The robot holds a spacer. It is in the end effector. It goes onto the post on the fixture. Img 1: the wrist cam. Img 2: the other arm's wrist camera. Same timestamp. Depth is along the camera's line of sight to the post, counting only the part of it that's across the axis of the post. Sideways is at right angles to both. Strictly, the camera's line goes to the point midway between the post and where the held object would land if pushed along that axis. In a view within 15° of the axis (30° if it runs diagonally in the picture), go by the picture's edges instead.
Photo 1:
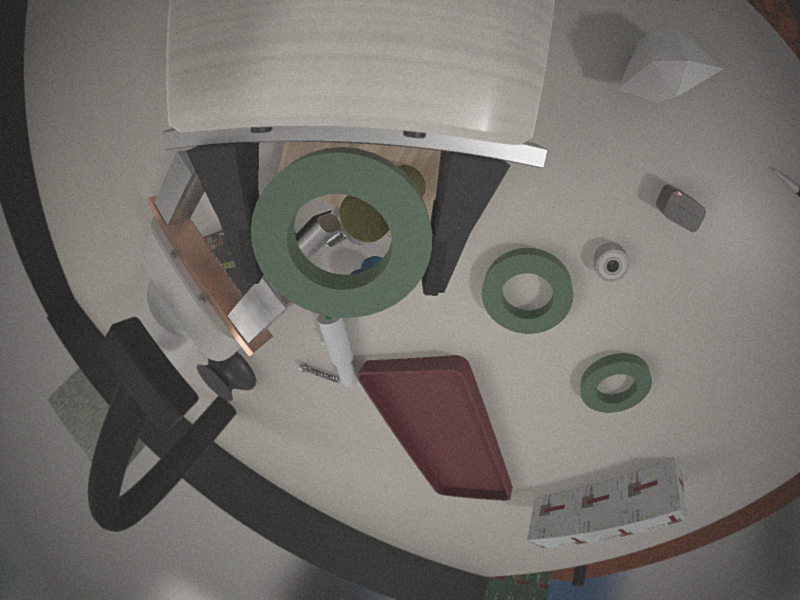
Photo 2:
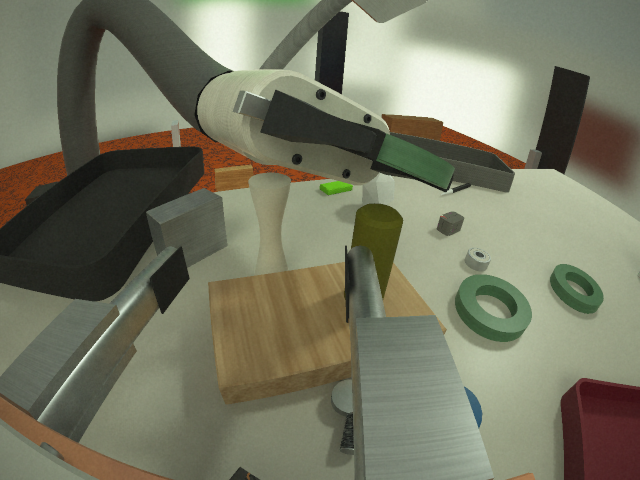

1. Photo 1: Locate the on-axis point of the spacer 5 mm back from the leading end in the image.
[340, 239]
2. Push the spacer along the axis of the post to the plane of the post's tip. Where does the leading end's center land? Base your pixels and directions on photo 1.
[369, 210]
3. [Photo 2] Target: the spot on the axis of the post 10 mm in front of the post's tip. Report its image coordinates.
[384, 190]
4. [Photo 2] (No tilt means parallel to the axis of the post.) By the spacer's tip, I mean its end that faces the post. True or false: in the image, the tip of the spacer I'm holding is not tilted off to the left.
False
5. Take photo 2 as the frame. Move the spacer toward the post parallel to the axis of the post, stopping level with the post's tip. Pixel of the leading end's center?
[378, 206]
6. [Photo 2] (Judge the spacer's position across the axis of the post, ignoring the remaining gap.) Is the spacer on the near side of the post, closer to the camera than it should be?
No
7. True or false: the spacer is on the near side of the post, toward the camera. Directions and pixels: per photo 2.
False
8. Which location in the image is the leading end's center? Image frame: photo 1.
[342, 232]
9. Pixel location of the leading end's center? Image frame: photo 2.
[386, 163]
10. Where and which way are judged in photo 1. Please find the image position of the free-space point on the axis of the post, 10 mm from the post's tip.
[347, 230]
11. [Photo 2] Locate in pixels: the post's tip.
[380, 212]
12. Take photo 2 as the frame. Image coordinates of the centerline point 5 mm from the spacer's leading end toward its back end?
[390, 152]
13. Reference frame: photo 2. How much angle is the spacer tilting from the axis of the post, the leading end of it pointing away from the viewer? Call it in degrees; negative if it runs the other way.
-19
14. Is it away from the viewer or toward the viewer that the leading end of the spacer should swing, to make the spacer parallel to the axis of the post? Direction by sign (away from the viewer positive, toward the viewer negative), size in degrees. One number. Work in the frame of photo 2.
19
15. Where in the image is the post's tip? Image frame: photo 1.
[360, 219]
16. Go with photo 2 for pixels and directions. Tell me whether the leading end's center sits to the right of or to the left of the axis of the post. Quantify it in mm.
left, 1.2 mm
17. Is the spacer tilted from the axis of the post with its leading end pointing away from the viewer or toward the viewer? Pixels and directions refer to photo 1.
away
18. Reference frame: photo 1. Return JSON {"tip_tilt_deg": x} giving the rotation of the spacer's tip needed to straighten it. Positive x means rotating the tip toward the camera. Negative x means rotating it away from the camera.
{"tip_tilt_deg": 17}
